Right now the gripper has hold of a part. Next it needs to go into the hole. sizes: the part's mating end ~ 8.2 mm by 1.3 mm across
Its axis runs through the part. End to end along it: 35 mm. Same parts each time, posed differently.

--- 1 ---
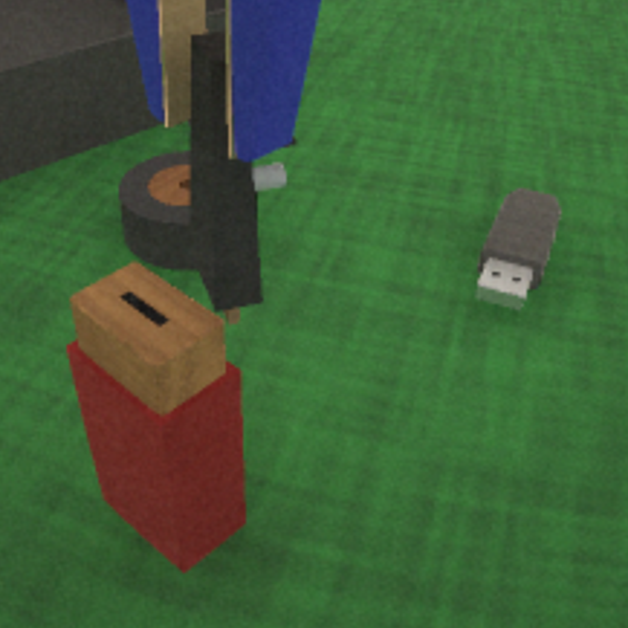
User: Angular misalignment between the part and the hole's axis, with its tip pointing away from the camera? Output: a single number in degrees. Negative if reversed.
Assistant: 0
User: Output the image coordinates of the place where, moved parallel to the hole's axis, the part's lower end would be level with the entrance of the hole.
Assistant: (226, 328)
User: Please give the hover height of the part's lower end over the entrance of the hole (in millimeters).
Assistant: 3.9

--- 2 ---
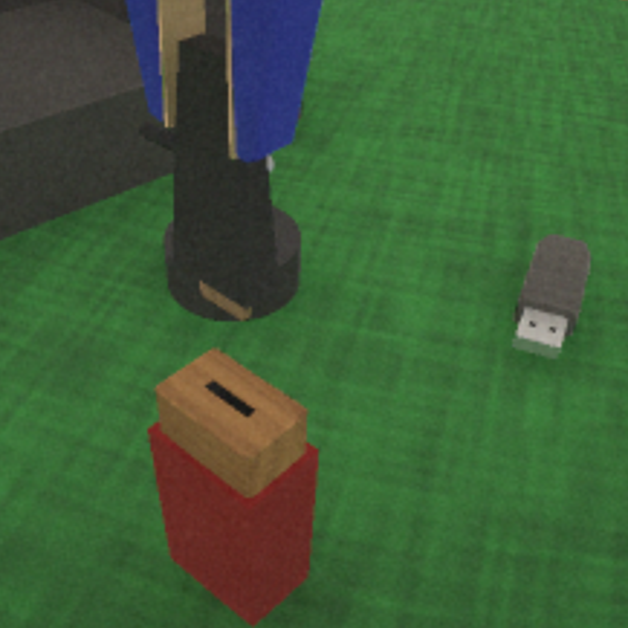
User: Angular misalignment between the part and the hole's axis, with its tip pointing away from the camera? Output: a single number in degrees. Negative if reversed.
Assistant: 0
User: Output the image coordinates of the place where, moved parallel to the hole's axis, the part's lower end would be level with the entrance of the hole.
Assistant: (229, 398)
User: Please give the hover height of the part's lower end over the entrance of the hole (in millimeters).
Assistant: 17.7

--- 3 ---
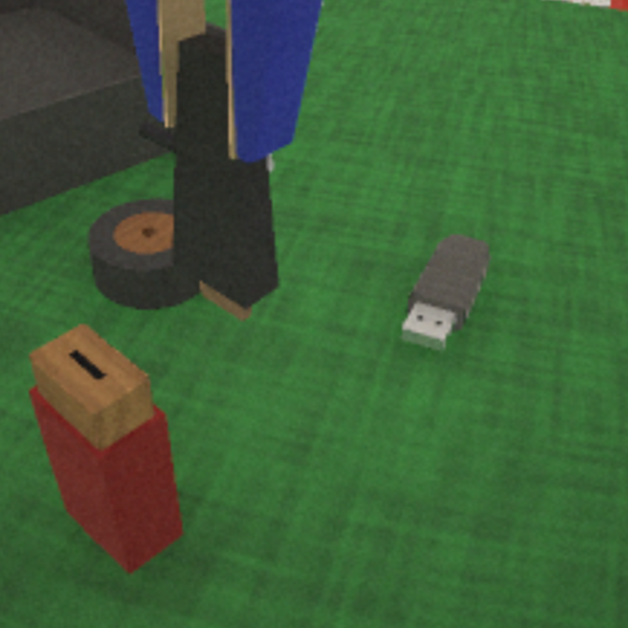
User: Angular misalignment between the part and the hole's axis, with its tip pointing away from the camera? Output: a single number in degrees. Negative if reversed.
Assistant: 0
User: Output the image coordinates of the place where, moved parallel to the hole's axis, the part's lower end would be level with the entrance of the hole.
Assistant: (231, 442)
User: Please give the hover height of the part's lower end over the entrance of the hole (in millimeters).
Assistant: 27.9

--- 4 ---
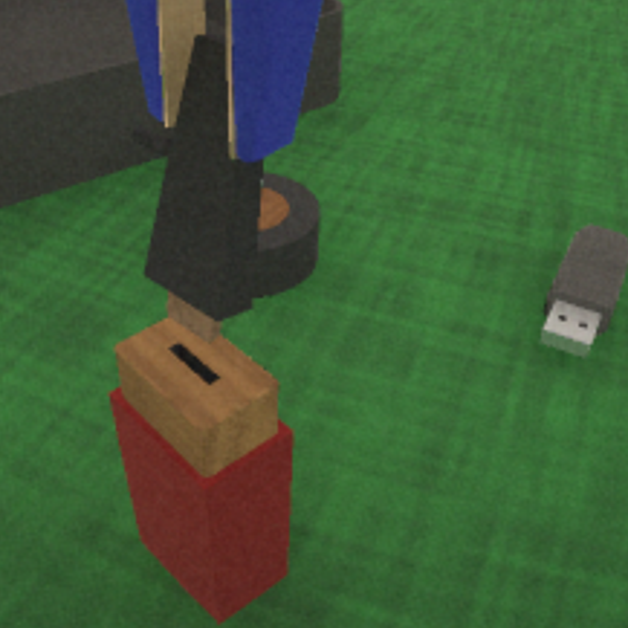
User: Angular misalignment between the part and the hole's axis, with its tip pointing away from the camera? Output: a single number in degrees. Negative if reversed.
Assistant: -11
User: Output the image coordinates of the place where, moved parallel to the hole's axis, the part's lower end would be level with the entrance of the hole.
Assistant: (194, 363)
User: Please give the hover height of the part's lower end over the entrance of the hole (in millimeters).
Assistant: 6.2

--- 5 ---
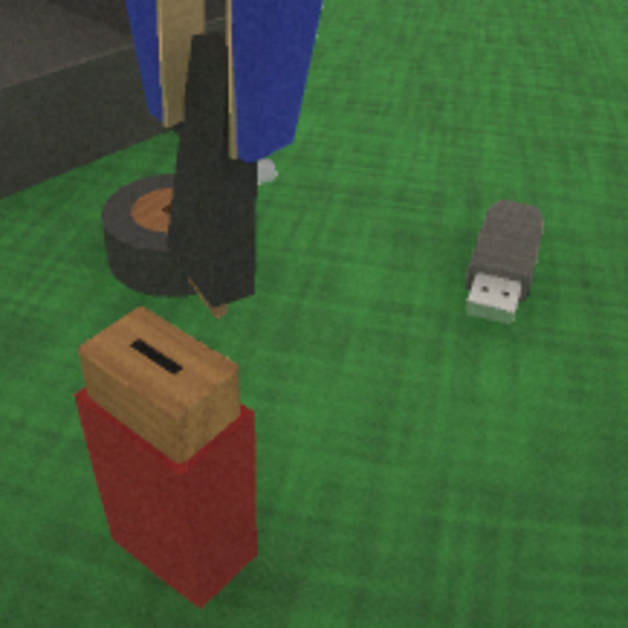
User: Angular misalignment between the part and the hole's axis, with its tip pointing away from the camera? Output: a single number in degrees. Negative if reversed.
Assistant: 3
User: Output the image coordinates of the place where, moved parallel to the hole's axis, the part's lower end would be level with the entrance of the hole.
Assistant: (209, 344)
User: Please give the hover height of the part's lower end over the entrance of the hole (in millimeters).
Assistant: 8.2

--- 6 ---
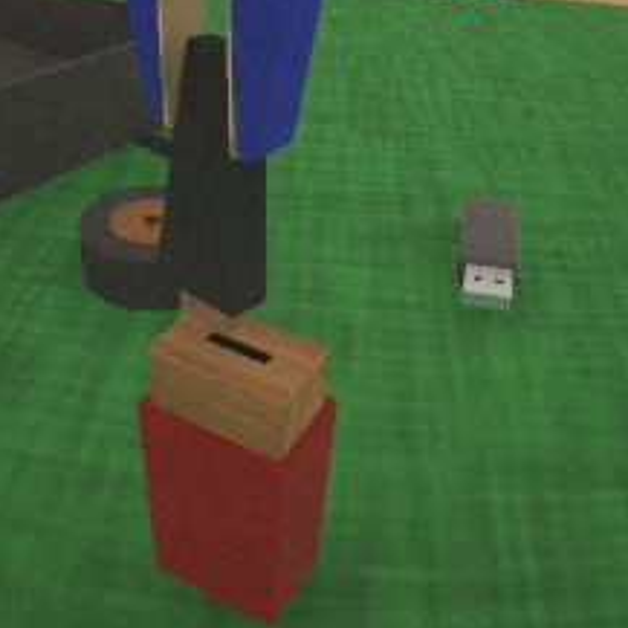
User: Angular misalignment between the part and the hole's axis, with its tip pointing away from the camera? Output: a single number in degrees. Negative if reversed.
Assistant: -5
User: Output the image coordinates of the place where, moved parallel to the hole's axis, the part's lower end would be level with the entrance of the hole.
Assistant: (207, 335)
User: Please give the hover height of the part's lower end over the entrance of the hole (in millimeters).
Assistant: 2.0

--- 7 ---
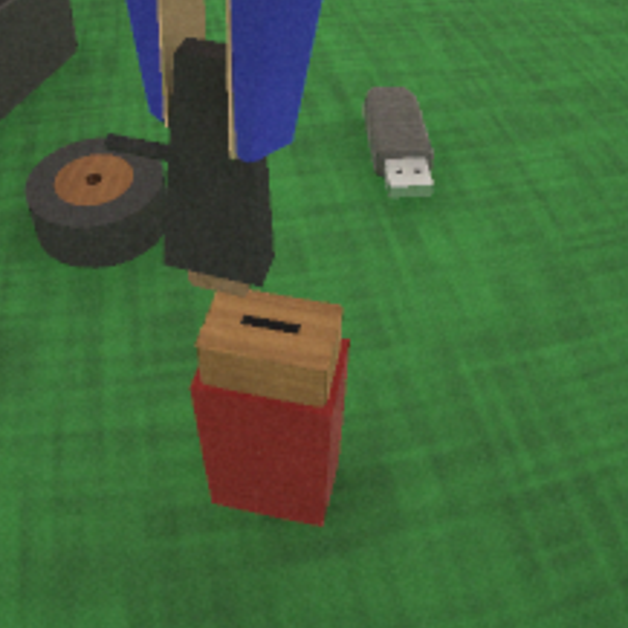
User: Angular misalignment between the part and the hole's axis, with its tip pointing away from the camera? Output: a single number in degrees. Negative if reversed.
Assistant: -1
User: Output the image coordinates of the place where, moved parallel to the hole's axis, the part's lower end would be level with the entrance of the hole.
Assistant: (225, 342)
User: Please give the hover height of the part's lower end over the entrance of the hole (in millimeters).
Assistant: 11.7

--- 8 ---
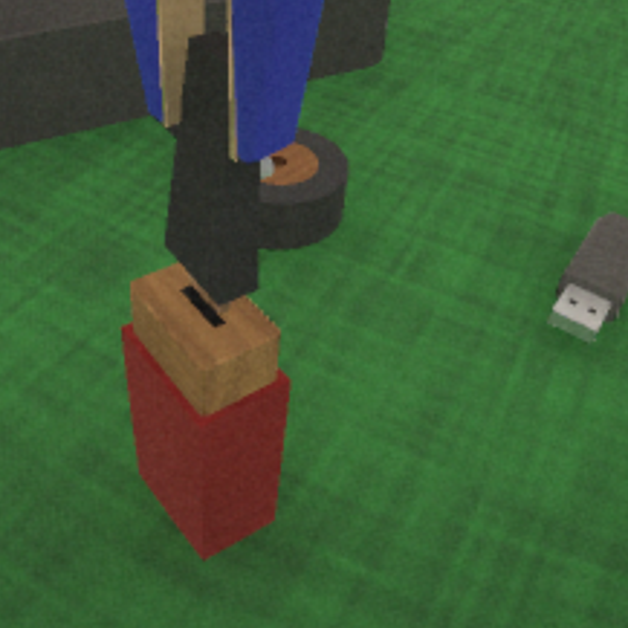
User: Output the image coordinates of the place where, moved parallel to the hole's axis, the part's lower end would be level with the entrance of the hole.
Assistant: (208, 312)
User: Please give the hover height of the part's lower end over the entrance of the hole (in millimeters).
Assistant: 3.0
